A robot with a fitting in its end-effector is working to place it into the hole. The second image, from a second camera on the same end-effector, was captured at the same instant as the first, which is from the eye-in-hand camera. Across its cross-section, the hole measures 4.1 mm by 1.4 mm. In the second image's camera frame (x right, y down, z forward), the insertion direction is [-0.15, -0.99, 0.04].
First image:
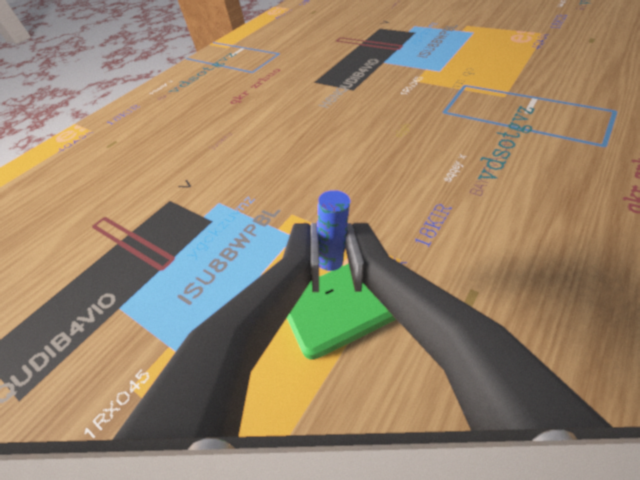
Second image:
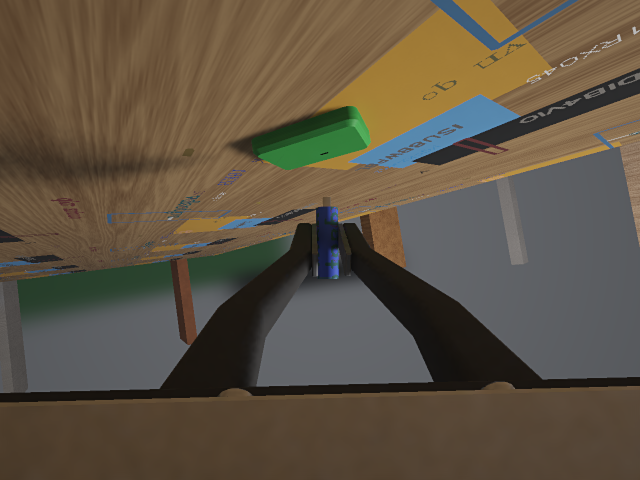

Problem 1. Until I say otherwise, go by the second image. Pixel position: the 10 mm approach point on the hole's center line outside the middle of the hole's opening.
(327, 174)
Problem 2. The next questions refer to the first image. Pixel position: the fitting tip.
(329, 268)
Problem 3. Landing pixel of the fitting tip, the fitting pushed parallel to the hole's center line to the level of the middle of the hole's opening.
(334, 297)
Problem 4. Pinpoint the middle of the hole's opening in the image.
(329, 291)
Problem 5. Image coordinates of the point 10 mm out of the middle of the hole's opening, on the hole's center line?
(326, 278)
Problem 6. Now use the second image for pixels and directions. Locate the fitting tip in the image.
(326, 197)
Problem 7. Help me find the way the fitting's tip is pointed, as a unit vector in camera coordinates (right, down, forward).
[-0.01, -1.00, 0.08]
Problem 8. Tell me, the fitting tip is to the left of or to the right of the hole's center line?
Left
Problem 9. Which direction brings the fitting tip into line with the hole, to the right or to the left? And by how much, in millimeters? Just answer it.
2 mm right
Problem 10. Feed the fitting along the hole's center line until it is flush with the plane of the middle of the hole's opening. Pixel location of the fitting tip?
(319, 151)
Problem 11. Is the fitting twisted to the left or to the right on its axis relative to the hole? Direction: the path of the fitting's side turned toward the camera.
Right
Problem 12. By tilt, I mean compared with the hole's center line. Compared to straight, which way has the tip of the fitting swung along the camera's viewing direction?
Away from the camera
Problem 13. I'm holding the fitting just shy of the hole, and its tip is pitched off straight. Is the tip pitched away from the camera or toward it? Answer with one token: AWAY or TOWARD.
AWAY
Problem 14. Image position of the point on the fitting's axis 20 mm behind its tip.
(327, 241)
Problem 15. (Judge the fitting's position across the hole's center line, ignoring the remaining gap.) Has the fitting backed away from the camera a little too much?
No
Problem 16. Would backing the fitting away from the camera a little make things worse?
No
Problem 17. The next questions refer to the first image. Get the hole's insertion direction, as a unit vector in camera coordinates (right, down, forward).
[0.12, 0.63, 0.76]
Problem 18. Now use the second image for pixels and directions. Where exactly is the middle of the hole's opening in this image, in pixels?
(324, 153)
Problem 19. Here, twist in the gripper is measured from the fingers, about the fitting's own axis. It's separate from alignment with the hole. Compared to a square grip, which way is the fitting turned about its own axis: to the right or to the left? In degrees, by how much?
Hard to tell from this view: probably between 8° left and 24° right. A closer look or another angle would help.
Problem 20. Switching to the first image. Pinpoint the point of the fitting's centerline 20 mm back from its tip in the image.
(331, 234)
